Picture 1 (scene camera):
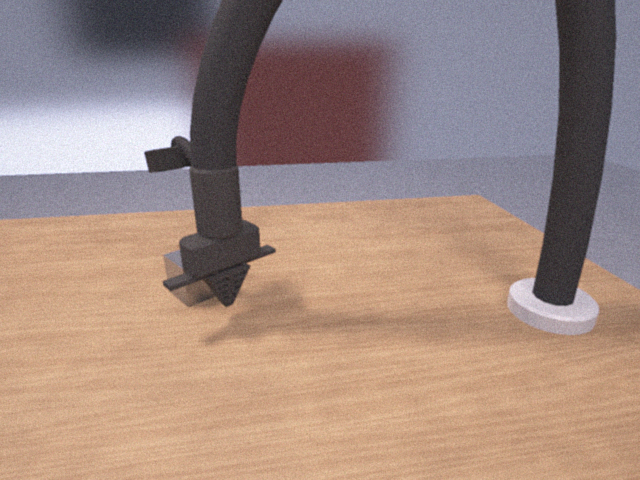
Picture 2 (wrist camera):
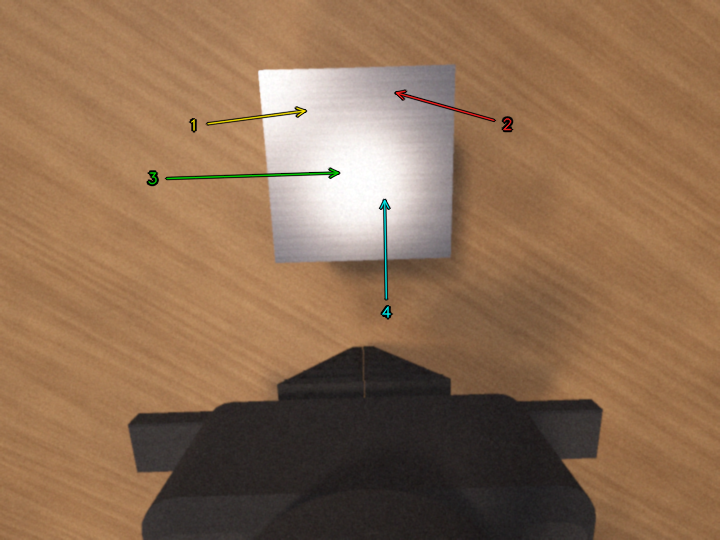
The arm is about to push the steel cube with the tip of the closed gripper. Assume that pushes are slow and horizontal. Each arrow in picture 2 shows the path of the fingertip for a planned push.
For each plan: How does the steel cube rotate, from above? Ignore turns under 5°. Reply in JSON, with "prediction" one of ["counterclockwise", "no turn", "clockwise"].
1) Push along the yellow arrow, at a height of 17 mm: {"prediction": "clockwise"}
